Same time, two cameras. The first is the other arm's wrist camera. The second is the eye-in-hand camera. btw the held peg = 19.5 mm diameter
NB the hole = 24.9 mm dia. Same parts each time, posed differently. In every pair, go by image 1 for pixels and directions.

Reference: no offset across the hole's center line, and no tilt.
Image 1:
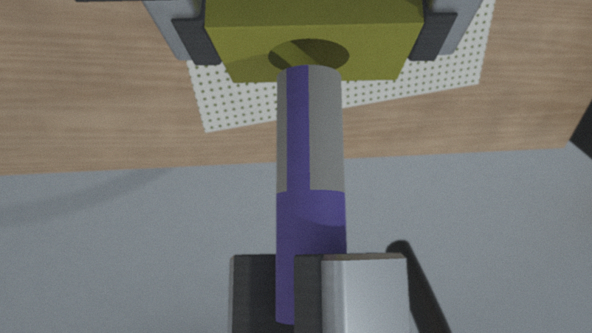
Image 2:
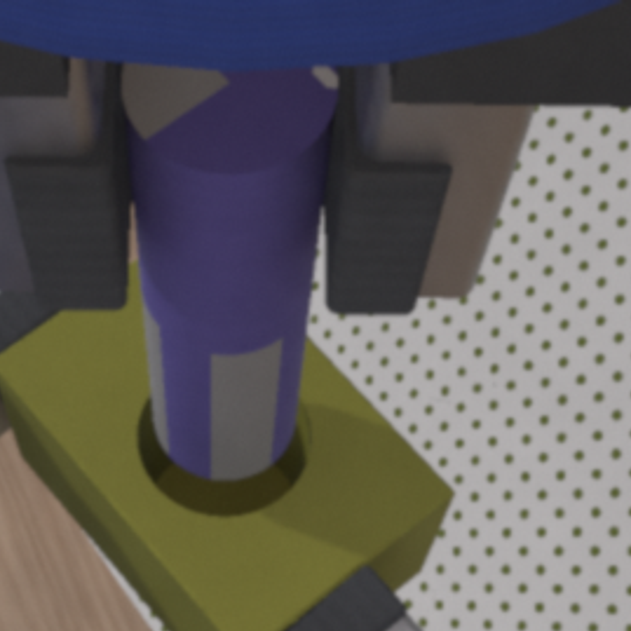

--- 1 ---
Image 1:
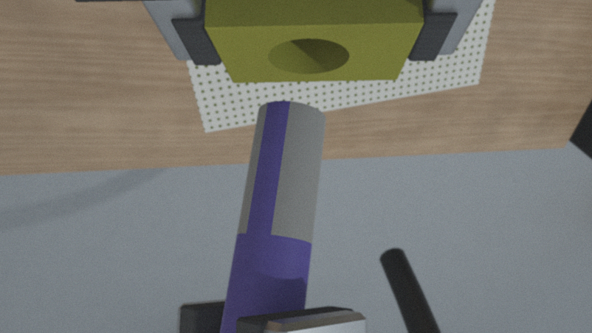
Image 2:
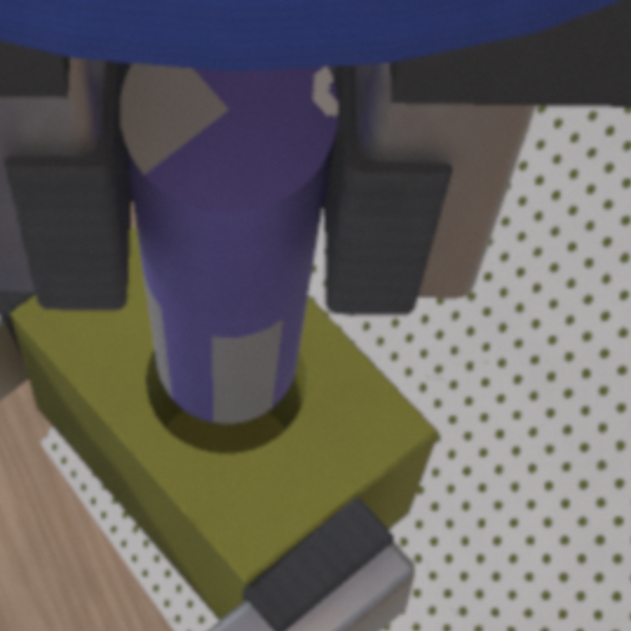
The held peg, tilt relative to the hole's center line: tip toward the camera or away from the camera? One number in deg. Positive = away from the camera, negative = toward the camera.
6
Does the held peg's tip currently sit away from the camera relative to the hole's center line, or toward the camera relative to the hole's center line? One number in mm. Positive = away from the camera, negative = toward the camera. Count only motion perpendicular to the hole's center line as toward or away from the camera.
-4.0
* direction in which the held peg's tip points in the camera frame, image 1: [0.11, -0.93, 0.34]
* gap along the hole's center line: 19.9 mm

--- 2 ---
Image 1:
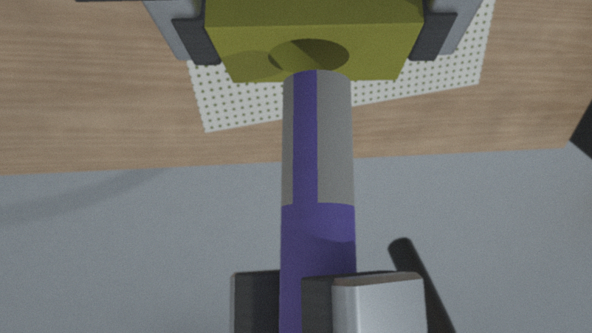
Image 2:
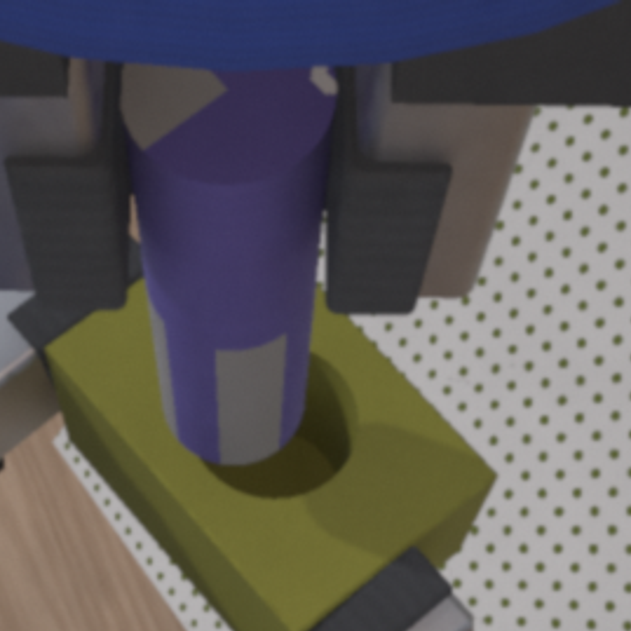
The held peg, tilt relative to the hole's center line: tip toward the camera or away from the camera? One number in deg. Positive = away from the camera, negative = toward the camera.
2
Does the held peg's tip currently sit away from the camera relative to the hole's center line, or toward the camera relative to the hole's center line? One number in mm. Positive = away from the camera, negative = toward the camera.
-6.0
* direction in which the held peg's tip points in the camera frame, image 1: [0.00, -0.96, 0.27]
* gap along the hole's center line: 11.2 mm
